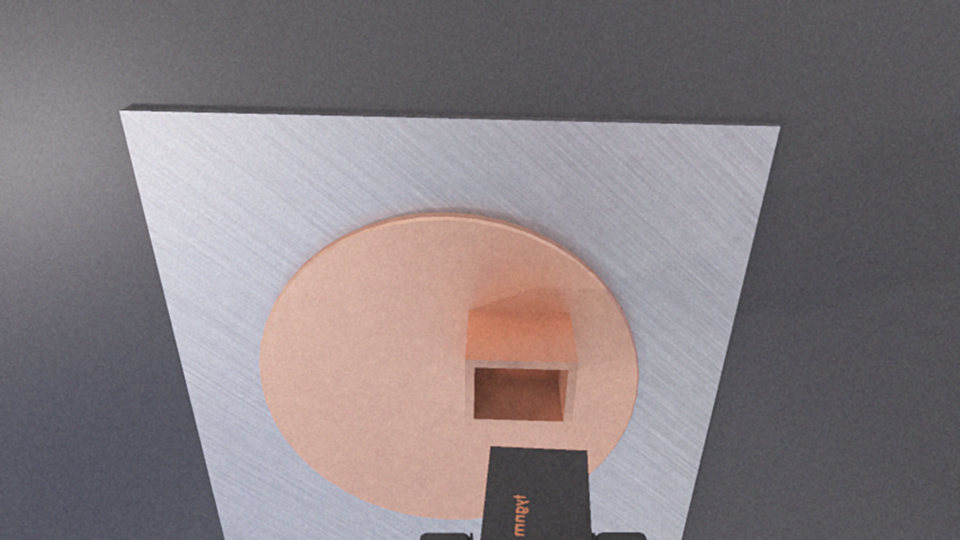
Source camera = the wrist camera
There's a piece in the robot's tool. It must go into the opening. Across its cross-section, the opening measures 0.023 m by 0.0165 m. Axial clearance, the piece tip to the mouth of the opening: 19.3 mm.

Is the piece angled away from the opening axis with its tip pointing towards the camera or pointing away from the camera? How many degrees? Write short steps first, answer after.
If it were straight, the piece would be seen about 46° from end-on
It's seen about 49° from end-on
Its back end leans 49 - 46 = 3° away from the camera, so its tip points towards the camera
So: towards, 3°
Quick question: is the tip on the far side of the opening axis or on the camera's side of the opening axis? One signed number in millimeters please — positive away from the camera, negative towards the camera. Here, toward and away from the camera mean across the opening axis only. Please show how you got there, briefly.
Tip at [538, 471], opening at [519, 395]
Gap along the axis ≈ 19.3 mm
Pushed straight in, it lands at [534, 414]
Its miss has a component of 20.1 px away from the camera
Scale that way ≈ 3.08 px/mm
Offset = 20.1 / 3.08 = 6.5 mm
So: 6.5
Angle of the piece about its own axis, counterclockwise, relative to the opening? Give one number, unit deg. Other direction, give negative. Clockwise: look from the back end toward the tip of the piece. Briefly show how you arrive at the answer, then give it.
Across its tip, its midline runs from [491, 468] to [585, 473]
Matched to the opening, that would run from [491, 467] to [585, 475]
So it's rolled about 3° counterclockwise
So: 3
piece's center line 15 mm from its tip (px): [536, 527]
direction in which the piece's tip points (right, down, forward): [0.09, -0.53, 0.84]
